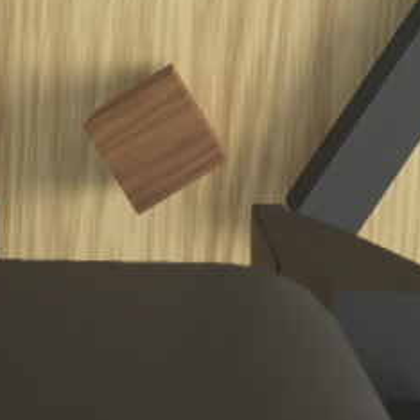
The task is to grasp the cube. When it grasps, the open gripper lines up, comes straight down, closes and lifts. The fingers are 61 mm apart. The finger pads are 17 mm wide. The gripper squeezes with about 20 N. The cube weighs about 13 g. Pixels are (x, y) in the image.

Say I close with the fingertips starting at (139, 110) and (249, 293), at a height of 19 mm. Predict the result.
A finger hits the cube on the way in.
